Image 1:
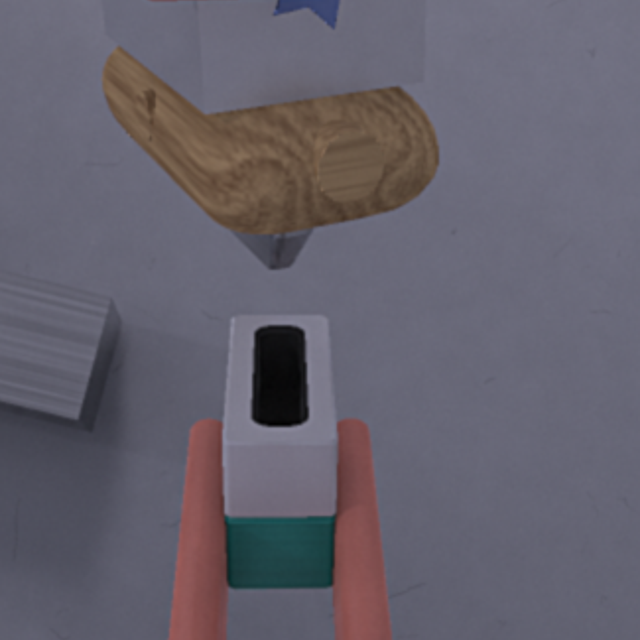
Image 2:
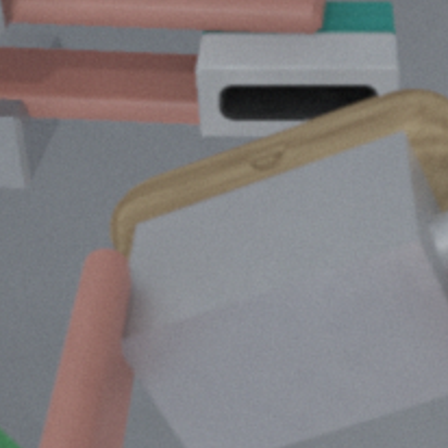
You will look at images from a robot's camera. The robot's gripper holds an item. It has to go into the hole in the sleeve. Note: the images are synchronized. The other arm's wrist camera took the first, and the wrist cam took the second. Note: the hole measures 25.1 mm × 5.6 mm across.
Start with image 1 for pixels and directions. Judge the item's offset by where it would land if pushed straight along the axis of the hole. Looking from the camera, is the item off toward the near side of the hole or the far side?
Far side
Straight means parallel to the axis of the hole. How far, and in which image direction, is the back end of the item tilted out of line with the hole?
2° to the left
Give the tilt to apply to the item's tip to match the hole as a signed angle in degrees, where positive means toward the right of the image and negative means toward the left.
-2°
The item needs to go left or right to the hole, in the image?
Right
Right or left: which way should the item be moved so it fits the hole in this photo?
right
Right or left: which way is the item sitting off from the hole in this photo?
left
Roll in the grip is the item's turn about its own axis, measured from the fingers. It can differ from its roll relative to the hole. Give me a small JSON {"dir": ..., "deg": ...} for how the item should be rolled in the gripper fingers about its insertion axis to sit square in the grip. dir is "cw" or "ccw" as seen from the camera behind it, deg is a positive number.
{"dir": "cw", "deg": 22}
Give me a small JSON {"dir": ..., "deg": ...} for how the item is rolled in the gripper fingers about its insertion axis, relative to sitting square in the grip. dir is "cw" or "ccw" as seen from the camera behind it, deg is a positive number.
{"dir": "ccw", "deg": 22}
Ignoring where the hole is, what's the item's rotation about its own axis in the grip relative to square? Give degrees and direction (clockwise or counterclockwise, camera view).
22° counterclockwise
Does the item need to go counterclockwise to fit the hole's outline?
No
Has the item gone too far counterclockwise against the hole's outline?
Yes
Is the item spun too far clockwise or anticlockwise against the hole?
anticlockwise
